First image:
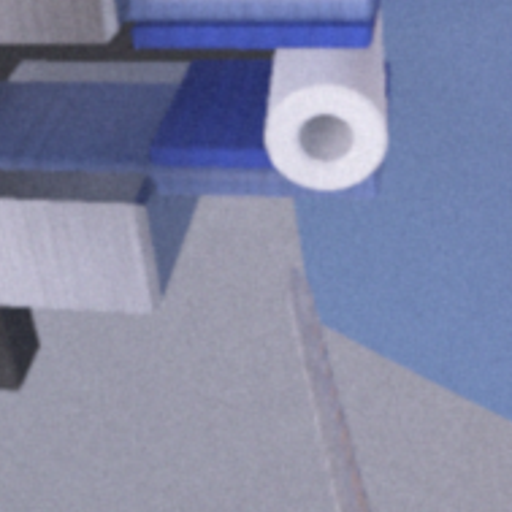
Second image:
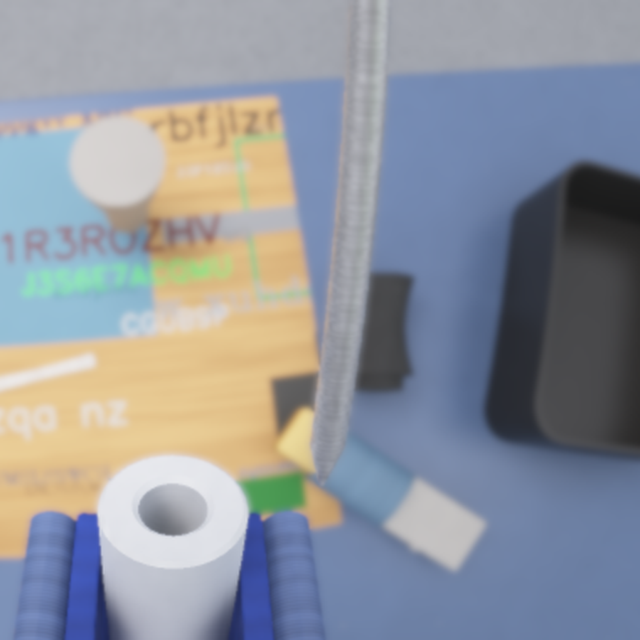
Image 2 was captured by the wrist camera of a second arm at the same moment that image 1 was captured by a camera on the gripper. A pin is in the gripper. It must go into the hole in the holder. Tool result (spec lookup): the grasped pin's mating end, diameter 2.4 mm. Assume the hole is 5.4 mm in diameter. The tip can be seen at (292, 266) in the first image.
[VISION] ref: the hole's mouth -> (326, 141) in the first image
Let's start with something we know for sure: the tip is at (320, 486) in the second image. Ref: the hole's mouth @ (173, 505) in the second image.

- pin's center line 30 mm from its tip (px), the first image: (351, 502)
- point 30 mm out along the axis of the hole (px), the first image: (320, 353)
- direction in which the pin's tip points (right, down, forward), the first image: [-0.25, -0.45, 0.86]
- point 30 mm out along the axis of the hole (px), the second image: (184, 148)
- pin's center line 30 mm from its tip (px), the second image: (368, 39)
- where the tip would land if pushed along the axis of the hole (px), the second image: (307, 539)
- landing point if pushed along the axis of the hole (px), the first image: (295, 227)
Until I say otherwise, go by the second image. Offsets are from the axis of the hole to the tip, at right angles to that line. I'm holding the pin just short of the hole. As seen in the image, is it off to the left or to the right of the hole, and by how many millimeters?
To the right, 10.5 mm
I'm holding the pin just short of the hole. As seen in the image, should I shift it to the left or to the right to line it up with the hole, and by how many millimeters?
To the left, 10.5 mm
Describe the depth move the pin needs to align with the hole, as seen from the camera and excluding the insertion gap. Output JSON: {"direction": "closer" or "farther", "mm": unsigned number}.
{"direction": "farther", "mm": 1.9}
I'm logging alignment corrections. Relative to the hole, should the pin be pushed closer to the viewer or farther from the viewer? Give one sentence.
It should be pushed farther from the viewer.
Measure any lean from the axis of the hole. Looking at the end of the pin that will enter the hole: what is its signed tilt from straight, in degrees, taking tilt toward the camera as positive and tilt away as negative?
10°
